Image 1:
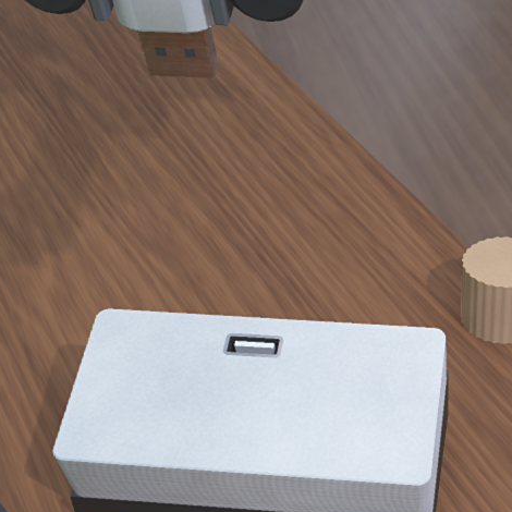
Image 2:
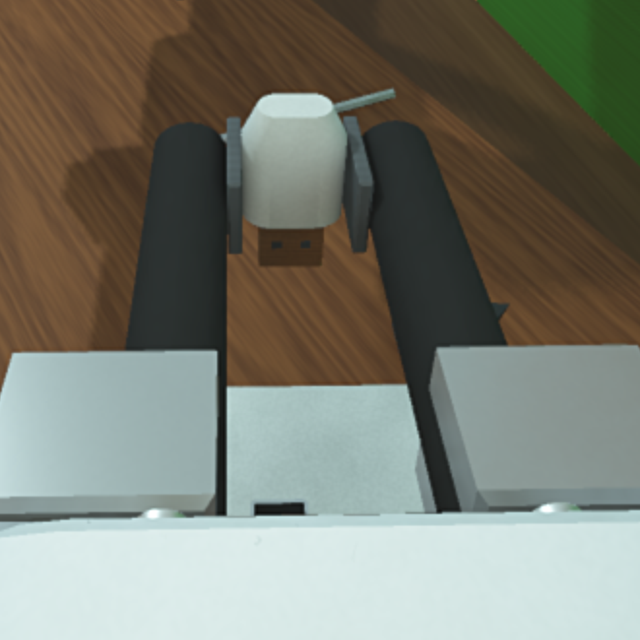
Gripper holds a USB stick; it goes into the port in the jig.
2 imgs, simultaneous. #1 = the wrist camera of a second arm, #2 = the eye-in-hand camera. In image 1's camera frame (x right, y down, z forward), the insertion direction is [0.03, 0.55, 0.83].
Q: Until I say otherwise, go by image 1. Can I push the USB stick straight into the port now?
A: Yes. It's lined up and straight, so slide it straight in.

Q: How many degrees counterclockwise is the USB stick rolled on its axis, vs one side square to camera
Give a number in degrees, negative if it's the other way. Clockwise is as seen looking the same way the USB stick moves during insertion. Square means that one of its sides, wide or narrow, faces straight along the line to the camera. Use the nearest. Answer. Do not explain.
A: -21
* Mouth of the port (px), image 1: (253, 345)
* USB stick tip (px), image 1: (184, 69)
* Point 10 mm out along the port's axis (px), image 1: (246, 319)
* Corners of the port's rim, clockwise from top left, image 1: (230, 335), (280, 338), (276, 355), (226, 351)
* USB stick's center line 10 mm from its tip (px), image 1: (173, 23)
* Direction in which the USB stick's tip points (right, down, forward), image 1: [0.03, 0.55, 0.83]
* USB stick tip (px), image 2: (289, 258)
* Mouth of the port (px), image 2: (279, 513)
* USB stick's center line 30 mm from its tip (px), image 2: (294, 129)
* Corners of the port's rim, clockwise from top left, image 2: (253, 503), (304, 502), (306, 522), (254, 523)
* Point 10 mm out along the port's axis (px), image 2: (280, 488)
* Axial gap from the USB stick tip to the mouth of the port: 83.1 mm
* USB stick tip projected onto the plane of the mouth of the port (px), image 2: (279, 512)
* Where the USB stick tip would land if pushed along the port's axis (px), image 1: (253, 345)
